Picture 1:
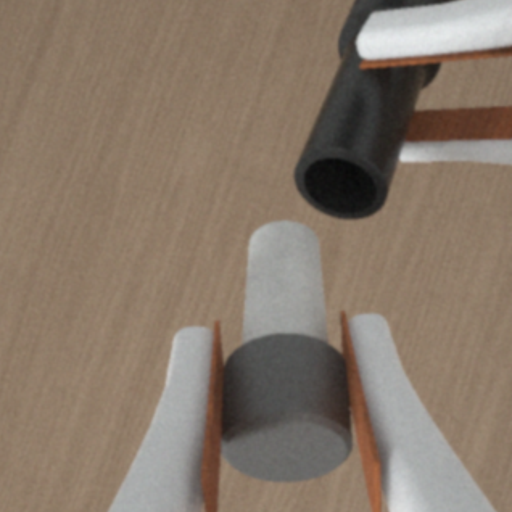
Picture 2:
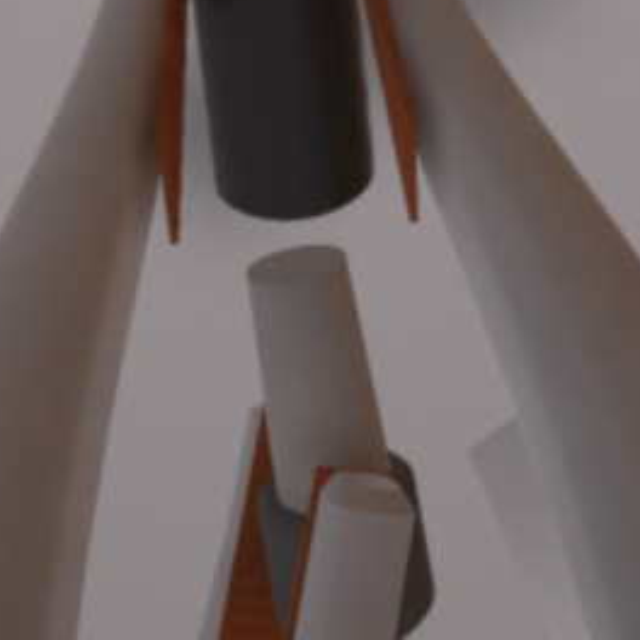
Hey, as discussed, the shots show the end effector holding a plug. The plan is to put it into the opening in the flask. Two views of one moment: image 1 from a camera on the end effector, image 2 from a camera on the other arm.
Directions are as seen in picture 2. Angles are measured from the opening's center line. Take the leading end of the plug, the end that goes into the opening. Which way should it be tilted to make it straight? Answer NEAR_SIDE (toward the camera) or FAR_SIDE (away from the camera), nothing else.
NEAR_SIDE
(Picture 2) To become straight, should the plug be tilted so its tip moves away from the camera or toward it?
It should be tilted so its tip moves toward the camera.
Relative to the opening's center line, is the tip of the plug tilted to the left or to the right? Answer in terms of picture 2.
Left
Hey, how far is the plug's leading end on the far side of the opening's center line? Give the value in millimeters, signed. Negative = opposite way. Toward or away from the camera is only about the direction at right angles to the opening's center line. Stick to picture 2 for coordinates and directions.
6.7
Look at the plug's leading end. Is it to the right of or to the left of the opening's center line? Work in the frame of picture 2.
Left
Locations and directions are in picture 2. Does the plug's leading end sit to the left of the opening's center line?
Yes
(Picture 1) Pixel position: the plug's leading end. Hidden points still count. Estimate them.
[284, 245]
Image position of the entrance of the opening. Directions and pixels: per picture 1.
[339, 186]
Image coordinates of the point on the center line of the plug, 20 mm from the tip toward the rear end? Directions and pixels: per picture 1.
[285, 325]
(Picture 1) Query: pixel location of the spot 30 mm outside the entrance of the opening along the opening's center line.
[299, 295]
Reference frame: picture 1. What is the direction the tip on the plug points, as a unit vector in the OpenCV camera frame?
[-0.03, -0.73, 0.68]
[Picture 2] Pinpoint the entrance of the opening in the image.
[294, 174]
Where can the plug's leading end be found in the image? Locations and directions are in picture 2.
[296, 264]
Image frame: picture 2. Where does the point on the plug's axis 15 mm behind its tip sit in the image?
[316, 376]
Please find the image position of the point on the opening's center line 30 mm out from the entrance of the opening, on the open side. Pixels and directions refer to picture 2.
[316, 375]
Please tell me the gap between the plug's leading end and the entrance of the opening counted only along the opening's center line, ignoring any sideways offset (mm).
17.8
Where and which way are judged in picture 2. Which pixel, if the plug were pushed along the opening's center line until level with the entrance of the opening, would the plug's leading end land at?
[283, 146]
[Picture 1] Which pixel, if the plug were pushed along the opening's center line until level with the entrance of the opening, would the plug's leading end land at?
[308, 184]
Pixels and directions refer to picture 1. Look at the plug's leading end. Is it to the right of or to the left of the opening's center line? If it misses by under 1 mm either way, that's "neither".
Left
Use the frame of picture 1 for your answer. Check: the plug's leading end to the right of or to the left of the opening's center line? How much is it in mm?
6.1 mm left
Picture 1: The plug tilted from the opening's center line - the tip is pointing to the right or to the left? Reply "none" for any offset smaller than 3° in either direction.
Left
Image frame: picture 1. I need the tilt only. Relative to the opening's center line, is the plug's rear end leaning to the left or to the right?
Right
